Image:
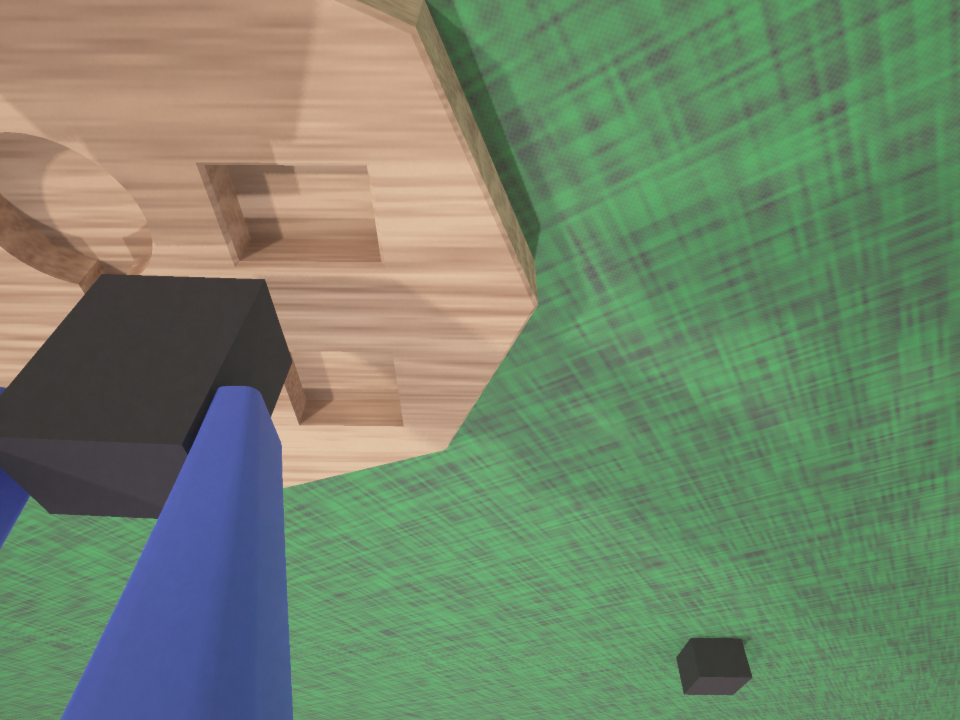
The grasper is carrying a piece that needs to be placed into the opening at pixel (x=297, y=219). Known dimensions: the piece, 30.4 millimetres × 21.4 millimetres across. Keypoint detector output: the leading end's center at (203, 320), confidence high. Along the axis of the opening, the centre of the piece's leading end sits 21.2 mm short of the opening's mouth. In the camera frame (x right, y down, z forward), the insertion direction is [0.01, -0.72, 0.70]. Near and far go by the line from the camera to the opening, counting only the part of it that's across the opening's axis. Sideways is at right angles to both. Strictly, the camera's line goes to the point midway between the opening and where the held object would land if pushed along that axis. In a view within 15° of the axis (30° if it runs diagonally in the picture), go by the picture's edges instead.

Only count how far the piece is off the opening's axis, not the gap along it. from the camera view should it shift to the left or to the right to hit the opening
to the right

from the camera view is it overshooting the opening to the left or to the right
to the left

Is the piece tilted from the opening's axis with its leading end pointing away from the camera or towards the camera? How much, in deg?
Towards, 1 degree

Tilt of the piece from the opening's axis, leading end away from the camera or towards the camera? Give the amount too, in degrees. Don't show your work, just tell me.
Towards, 1 degree

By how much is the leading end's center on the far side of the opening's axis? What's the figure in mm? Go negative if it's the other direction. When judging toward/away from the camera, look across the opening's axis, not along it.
16.6

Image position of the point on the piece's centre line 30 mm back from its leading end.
(130, 446)

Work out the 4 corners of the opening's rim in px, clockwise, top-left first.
(202, 167), (366, 168), (380, 264), (238, 263)

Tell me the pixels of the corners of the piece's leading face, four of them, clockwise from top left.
(101, 273), (265, 279), (292, 361), (149, 356)

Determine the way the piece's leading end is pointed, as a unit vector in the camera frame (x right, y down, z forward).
[0.05, -0.72, 0.70]

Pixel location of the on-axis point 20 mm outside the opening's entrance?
(272, 278)

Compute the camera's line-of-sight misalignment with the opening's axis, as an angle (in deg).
36 degrees

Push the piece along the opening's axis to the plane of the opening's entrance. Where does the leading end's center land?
(236, 256)

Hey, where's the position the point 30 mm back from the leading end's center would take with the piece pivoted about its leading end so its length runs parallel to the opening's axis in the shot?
(137, 446)

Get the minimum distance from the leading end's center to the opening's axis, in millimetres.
18.3 mm
